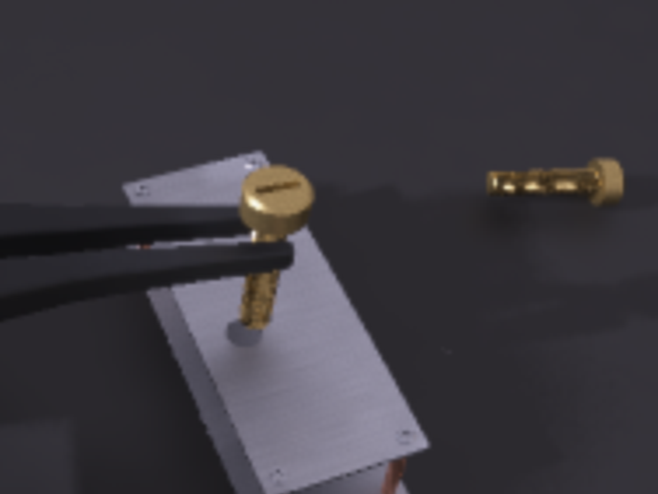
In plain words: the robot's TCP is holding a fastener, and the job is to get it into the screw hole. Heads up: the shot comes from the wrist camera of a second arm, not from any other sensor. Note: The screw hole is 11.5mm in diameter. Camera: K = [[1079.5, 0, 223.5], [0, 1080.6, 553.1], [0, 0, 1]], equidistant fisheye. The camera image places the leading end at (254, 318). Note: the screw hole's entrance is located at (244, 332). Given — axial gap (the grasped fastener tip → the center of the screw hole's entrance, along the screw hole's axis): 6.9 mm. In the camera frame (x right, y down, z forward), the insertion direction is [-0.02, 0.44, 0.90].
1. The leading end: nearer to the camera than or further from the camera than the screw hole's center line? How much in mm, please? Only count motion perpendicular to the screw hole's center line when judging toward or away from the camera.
Further, 0.6 mm
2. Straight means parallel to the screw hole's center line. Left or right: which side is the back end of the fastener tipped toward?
Right
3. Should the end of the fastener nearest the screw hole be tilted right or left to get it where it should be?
right
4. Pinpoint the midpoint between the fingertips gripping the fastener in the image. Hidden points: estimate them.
(288, 236)
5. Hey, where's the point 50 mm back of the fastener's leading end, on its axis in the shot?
(276, 200)
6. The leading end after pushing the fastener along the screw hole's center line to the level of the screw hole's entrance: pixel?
(253, 332)
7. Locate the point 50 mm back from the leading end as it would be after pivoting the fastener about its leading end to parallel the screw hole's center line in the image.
(263, 201)
